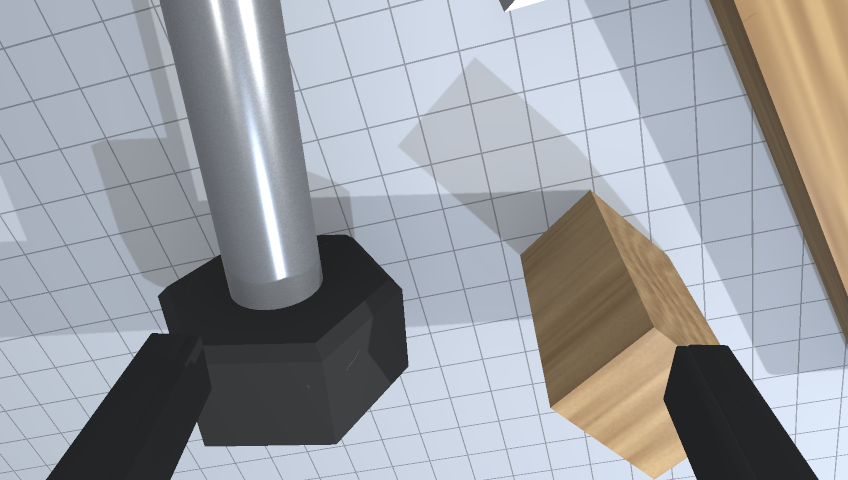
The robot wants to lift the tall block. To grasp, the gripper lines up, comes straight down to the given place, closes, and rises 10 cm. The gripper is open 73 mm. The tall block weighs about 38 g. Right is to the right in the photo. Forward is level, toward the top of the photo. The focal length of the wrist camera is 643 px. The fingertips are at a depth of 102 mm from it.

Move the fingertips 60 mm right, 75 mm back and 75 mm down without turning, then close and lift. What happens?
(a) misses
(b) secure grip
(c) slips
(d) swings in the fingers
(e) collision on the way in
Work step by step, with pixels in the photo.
Open fingertips: (512, 392) and (746, 398)
Their height above the table: 14 mm
Way in: clear.
Between the pads: nothing. They close 15 mm to the side of it.
Answer: a

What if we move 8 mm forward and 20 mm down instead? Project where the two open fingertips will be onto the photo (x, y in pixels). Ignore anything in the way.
(236, 254) and (641, 262)
